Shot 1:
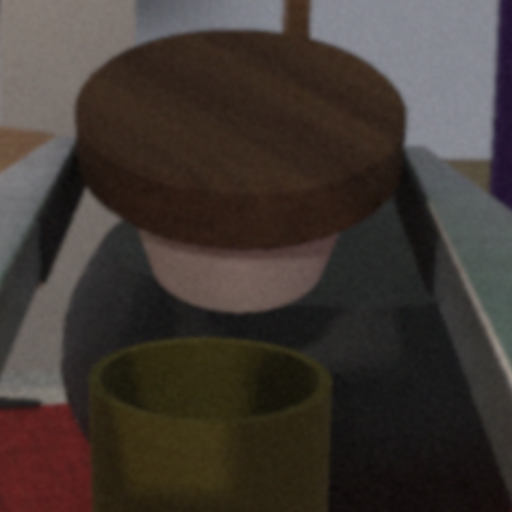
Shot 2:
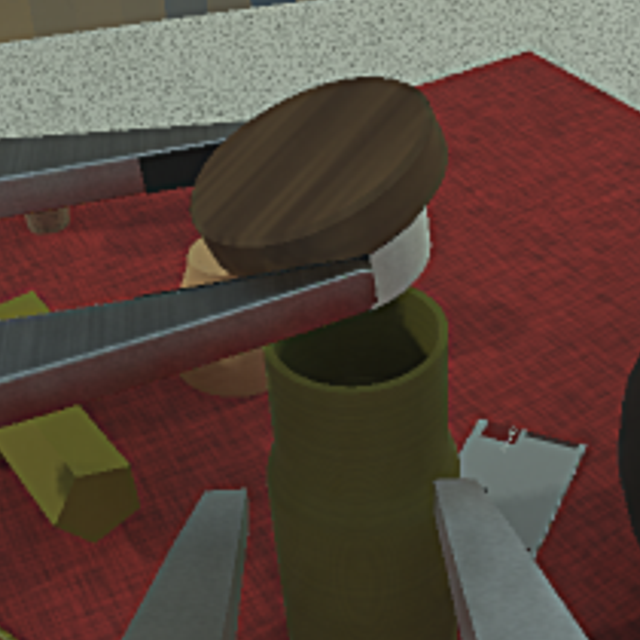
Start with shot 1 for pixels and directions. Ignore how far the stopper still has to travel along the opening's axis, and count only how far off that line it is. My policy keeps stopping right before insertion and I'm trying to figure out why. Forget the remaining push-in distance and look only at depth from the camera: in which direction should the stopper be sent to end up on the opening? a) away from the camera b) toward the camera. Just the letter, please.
b
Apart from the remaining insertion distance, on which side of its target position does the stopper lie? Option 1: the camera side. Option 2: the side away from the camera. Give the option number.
2
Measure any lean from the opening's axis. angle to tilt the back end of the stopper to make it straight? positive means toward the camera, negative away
-20°
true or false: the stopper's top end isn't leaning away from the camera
true
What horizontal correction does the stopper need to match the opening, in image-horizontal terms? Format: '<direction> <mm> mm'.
left 3.5 mm
